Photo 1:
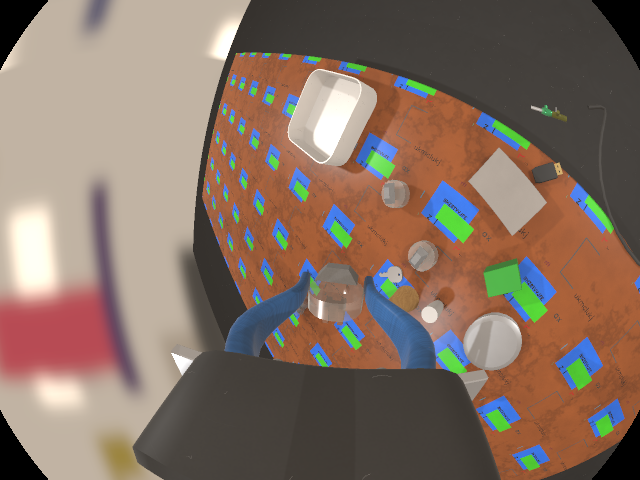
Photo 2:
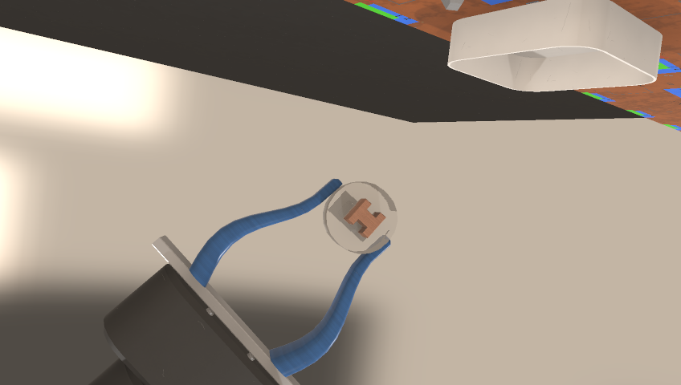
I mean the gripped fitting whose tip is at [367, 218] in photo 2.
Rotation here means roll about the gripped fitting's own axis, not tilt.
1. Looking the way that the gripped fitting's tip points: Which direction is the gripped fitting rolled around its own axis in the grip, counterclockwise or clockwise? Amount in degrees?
clockwise, 6.8°
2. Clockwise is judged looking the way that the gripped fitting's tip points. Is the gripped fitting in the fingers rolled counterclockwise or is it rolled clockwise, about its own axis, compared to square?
clockwise
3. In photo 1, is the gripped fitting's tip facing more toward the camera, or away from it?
away
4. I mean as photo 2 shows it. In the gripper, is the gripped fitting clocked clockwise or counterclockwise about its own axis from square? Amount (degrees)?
counterclockwise, 6.8°
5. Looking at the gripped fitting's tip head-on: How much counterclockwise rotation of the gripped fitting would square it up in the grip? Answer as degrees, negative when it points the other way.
-6.8
